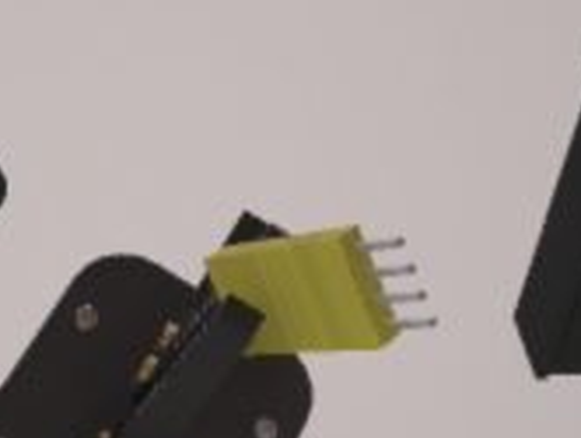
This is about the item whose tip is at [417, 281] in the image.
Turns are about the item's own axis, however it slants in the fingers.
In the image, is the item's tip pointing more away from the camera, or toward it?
toward
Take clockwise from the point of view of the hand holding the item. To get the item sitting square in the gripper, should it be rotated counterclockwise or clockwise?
clockwise
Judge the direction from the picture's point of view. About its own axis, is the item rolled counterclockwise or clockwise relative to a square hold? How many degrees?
24° clockwise
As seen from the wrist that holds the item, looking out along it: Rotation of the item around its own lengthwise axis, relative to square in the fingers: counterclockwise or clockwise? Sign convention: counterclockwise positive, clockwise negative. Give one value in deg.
24
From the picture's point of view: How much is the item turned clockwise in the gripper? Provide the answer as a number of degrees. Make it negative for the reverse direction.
24
